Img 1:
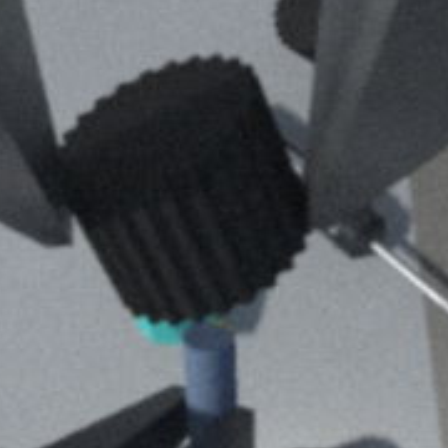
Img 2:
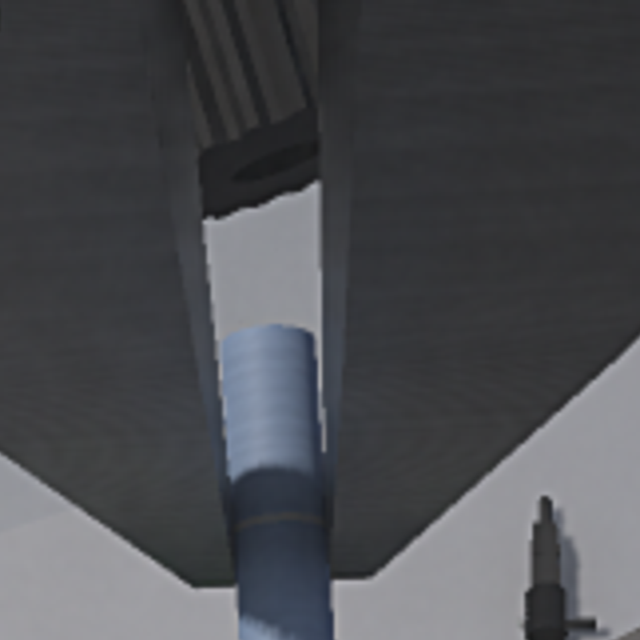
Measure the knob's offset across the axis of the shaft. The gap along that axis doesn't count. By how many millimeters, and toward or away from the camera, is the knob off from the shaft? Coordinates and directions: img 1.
1.3 mm toward the camera.

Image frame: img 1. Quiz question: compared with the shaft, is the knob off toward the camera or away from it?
Toward it

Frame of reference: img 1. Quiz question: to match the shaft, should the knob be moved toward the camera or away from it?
Away from it

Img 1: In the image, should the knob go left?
Yes

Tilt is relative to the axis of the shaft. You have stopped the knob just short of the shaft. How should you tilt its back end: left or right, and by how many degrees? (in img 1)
Right, 20°

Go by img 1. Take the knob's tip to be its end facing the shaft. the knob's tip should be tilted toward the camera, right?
yes

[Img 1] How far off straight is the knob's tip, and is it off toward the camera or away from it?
3°, away from the camera
